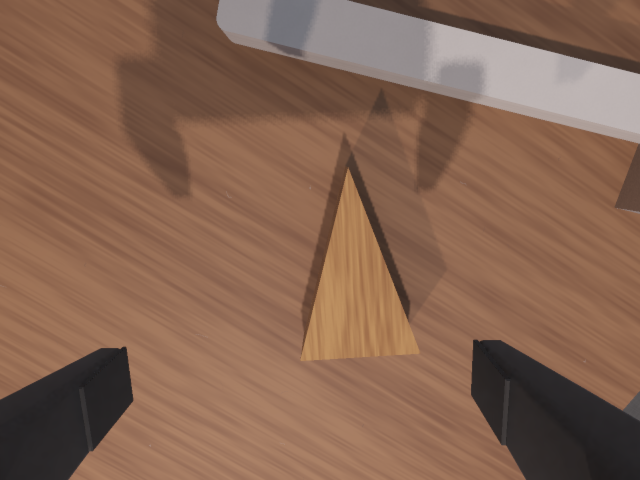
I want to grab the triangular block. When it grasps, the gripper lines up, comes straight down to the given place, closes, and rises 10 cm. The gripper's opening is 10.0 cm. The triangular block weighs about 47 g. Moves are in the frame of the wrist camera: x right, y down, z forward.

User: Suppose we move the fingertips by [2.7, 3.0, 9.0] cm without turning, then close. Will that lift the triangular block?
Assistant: No.

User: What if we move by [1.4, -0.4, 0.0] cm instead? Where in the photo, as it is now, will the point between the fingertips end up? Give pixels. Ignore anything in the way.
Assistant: [347, 355]

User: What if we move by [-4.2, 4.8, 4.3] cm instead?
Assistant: [198, 457]

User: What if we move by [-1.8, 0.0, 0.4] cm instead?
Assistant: [240, 366]

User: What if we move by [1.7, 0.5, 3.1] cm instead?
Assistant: [348, 357]

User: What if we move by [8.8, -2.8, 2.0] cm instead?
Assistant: [559, 270]

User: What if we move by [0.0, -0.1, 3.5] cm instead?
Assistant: [304, 337]

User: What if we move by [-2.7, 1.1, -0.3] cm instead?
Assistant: [205, 413]

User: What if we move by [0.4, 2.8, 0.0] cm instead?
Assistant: [311, 466]
